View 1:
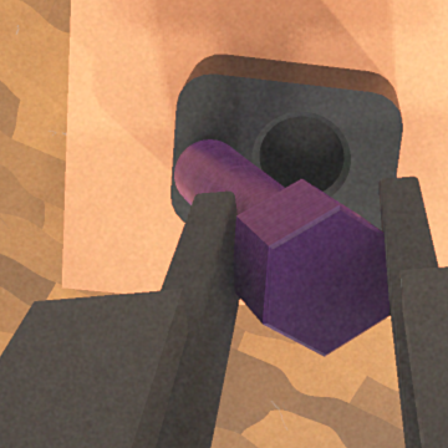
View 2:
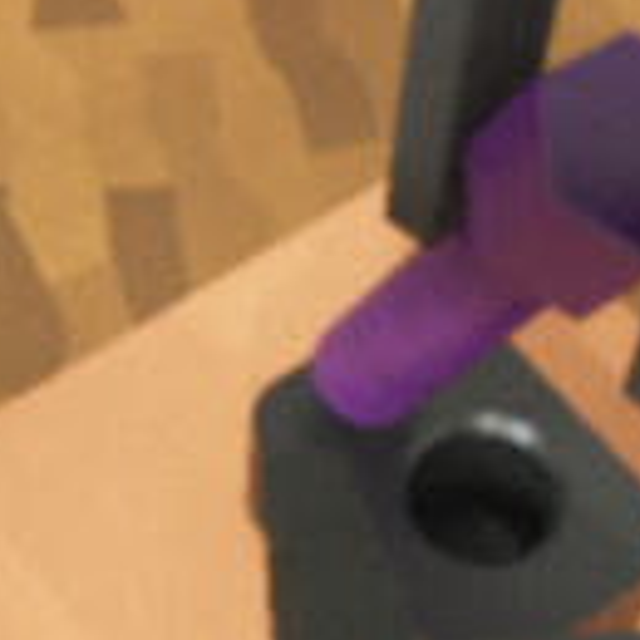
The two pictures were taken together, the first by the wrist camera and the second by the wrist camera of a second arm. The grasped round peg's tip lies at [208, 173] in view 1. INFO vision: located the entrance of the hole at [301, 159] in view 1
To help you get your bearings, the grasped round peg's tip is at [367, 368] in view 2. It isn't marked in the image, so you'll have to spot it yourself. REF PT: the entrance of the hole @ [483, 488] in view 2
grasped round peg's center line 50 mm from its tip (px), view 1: [298, 252]
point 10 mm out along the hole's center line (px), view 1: [300, 175]
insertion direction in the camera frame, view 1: [-0.06, -0.33, 0.94]
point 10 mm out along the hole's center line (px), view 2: [494, 441]
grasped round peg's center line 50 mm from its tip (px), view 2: [572, 203]
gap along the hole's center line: 5 mm
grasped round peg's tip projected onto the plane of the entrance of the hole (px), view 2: [363, 393]
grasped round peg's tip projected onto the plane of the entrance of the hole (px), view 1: [211, 164]
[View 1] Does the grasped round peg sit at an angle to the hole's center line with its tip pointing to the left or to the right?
left
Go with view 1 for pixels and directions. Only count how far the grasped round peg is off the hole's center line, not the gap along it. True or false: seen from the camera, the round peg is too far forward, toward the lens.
False
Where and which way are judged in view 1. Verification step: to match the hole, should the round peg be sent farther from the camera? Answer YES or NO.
NO
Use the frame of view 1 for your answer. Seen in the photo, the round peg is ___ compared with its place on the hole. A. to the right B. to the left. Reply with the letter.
B
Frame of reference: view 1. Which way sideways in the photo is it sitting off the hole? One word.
left
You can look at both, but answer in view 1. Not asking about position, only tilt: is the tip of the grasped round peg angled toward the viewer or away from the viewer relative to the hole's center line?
away
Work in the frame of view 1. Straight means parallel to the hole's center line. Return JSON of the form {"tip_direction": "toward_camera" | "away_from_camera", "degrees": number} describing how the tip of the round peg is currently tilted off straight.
{"tip_direction": "away_from_camera", "degrees": 9}
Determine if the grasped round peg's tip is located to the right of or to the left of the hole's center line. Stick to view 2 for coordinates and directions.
left
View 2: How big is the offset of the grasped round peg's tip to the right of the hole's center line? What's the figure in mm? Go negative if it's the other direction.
-15
